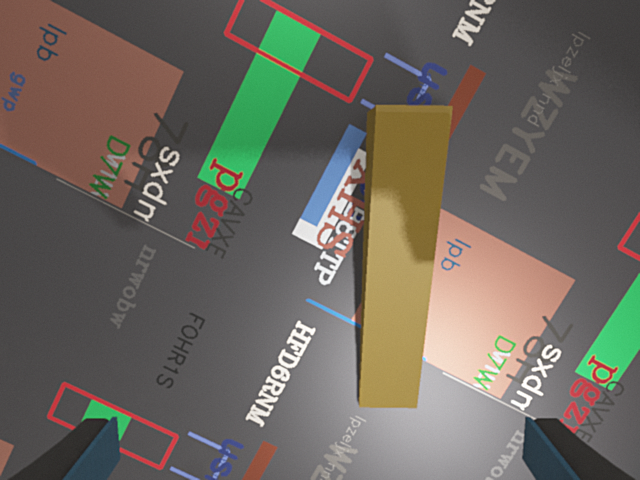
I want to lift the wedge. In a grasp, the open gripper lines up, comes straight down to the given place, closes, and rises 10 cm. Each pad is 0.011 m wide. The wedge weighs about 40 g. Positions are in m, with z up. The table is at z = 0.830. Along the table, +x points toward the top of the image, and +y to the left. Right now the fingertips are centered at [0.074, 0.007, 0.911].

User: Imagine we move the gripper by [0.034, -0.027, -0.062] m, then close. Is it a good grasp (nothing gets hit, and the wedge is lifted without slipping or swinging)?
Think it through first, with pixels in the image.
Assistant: Open fingertips: [263, 242] and [535, 242]
Their height above the table: 0.019 m
Way in: clear.
The fingers overlap it by 0.003 m from their tips.
Width at the pads: 0.022 m
Once gripped, the pads press on it head-on.
Weight: about 40 g
Center of mass: [398, 230], 0.003 m horizontally from the middle of where it's gripped
The pads can hold that.
Answer: Yes.

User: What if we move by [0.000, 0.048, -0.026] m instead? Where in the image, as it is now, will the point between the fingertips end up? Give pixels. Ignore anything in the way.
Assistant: [150, 384]

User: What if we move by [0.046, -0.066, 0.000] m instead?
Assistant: [630, 242]

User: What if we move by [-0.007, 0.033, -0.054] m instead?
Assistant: [222, 364]
